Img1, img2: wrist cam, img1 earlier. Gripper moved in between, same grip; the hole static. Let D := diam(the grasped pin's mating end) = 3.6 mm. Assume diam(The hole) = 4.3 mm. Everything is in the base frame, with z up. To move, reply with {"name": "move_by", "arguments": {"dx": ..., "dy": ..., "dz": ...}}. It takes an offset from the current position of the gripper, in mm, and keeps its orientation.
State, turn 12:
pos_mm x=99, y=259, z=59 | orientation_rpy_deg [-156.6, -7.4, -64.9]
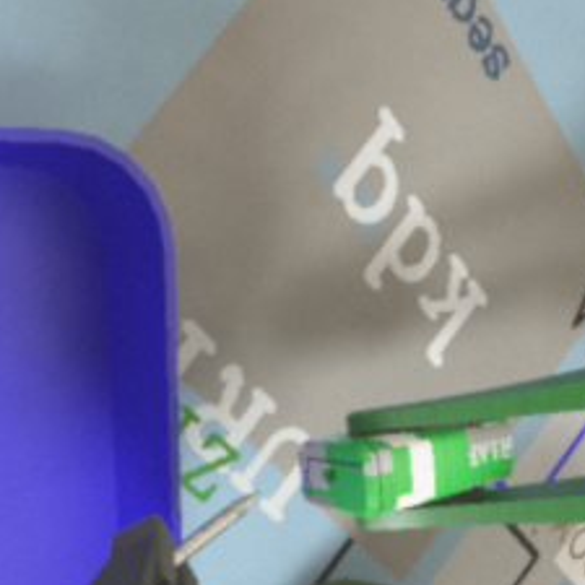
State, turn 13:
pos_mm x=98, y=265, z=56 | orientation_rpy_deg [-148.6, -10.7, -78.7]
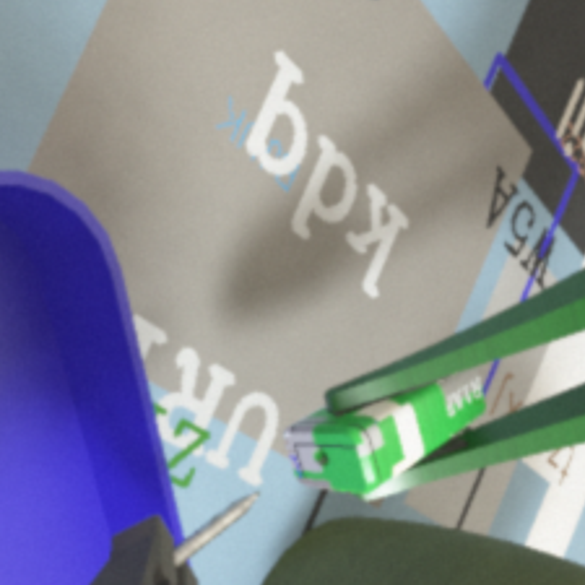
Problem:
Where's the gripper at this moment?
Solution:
x=98, y=265, z=56
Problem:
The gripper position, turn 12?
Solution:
x=99, y=259, z=59
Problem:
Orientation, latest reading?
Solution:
[-148.6, -10.7, -78.7]
